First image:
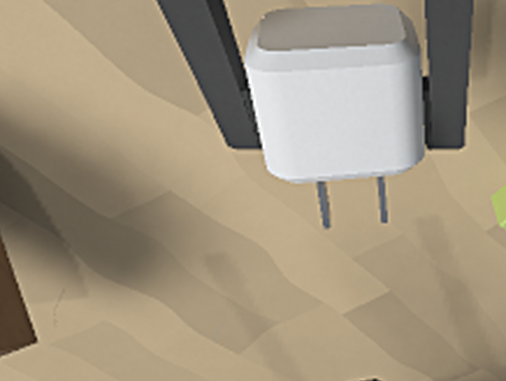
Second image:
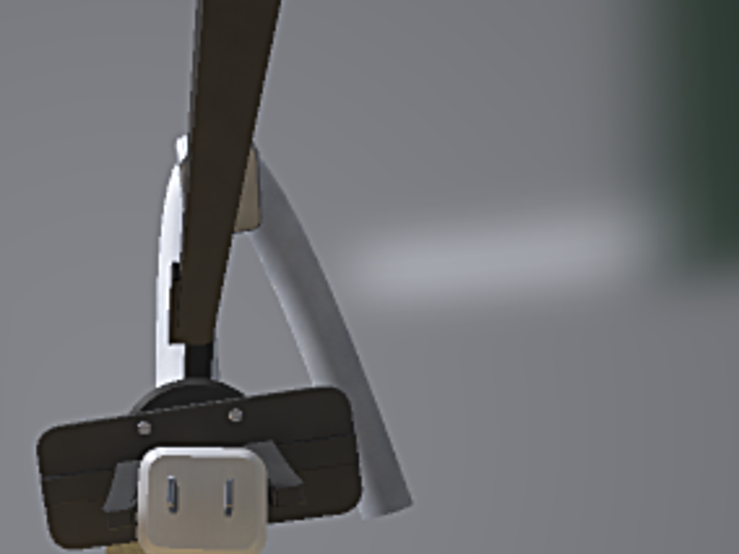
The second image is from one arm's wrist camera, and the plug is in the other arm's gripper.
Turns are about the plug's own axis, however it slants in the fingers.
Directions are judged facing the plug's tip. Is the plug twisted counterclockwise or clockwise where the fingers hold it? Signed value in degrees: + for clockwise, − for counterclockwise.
10
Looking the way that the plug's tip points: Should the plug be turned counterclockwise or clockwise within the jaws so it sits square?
Clockwise
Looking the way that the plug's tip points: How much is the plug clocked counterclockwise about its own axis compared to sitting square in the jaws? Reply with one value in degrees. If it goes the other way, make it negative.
10
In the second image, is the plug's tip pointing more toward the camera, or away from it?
Toward
